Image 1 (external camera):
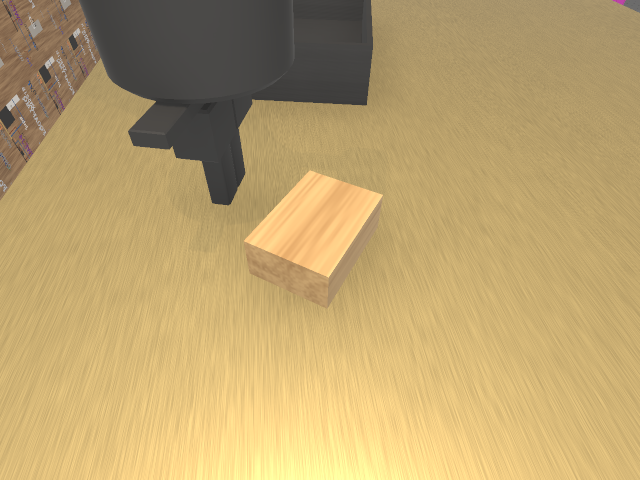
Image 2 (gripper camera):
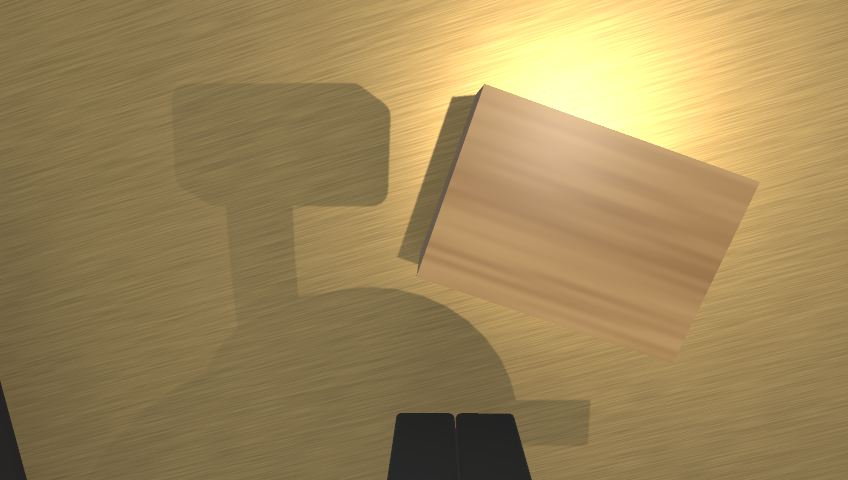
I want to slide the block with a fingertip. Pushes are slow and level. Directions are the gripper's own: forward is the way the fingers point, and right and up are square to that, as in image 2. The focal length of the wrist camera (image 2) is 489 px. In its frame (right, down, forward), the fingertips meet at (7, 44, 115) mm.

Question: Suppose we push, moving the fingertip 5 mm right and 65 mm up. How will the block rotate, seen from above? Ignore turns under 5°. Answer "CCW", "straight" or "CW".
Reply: CW

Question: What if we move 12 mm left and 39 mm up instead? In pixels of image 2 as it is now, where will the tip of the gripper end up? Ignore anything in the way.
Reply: (400, 269)
